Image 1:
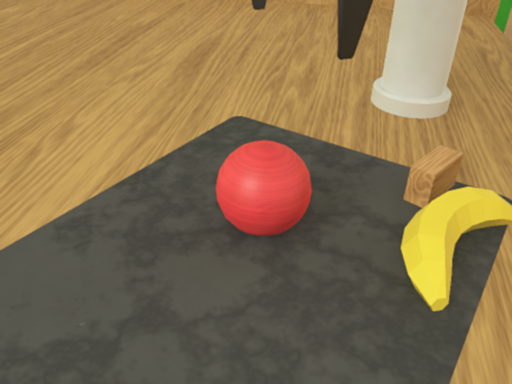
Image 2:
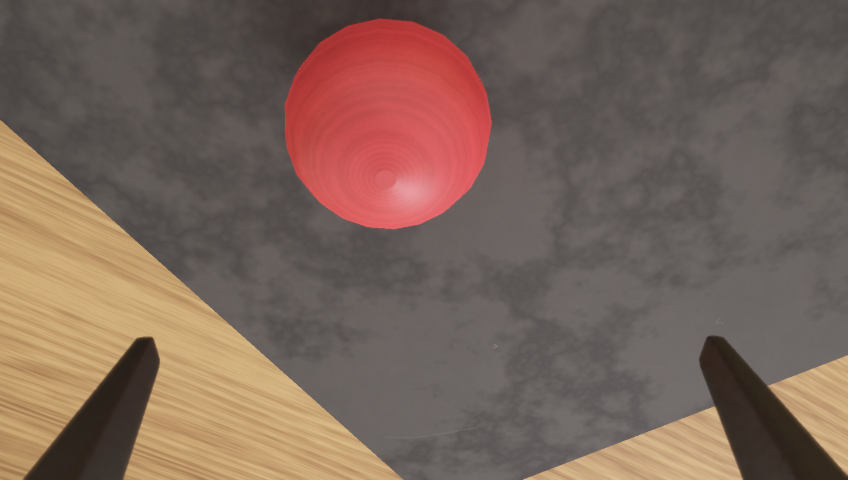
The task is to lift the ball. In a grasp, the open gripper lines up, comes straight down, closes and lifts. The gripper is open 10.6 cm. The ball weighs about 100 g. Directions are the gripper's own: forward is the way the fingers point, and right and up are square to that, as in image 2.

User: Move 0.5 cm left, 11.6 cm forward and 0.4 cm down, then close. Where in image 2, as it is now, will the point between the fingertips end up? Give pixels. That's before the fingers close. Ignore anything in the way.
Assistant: (407, 104)

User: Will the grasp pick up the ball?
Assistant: Yes
